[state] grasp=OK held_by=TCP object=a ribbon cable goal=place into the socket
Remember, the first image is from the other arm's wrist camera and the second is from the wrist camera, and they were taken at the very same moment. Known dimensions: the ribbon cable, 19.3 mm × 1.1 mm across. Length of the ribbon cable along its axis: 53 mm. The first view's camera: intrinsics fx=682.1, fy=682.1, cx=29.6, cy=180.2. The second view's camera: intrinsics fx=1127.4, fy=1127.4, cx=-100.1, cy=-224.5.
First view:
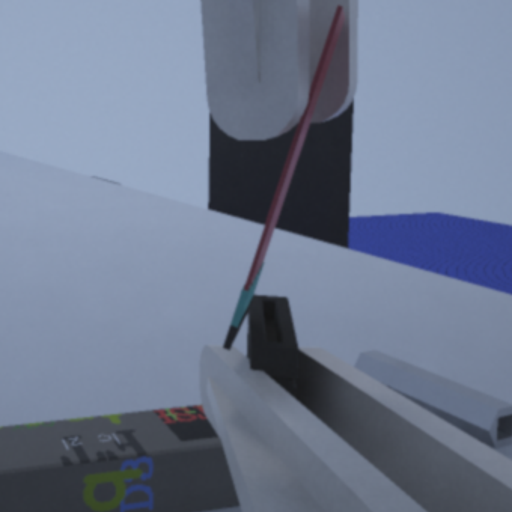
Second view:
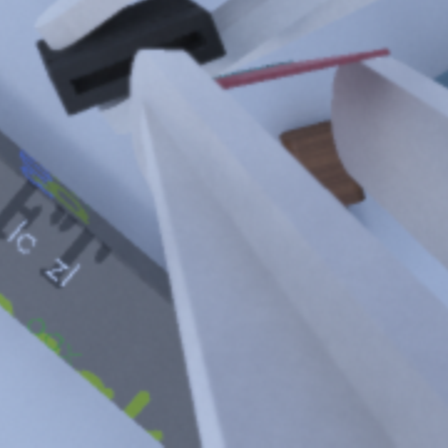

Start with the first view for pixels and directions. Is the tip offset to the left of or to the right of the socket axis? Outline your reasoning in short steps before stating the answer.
Tip at (235, 329), socket at (271, 318)
Gap along the axis ≈ 1.1 mm
Pushed straight in, it lands at (235, 335)
Its miss has a component of 34.8 px left
Scale that way ≈ 6.13 px/mm
Offset = 34.8 / 6.13 = 5.7 mm
=> Left

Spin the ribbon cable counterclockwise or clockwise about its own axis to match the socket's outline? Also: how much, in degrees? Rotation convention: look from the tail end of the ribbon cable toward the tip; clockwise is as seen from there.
Counterclockwise, 9°

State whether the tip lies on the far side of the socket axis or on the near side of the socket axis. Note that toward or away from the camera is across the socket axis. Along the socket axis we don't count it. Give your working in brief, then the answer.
The first view: tip at (235, 329), socket at (271, 318)
The second view: tip at (213, 80), socket at (138, 63)
Let g be the gap along the axis, d the offset away from the first view's camera, and s the offset to the right in the first view
s ≈ -5.7 mm
In the first view it looks -2.3 mm out along the axis: 0.94 g + 0.35 d + 0.01 s = -2.3
In the second view it looks 6.5 mm across the axis (right is positive): -0.92 d + 0.38 s = 6.5
Solving: g = 1.1 mm, d = -9.4 mm
=> Near side

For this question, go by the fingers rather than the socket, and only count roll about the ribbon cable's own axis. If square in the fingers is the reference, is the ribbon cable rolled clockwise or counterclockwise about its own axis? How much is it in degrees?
Counterclockwise, 13°

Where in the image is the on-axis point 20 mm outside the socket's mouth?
(275, 208)

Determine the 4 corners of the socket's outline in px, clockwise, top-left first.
(262, 299), (275, 300), (281, 341), (266, 340)

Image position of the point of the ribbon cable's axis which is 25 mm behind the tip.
(282, 188)

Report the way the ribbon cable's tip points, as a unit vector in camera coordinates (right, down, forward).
[-0.23, 0.94, 0.24]

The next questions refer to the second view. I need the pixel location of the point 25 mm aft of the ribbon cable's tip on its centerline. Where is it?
(245, 76)

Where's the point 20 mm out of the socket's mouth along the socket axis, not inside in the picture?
(168, 96)

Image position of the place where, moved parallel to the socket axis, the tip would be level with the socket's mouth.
(212, 78)
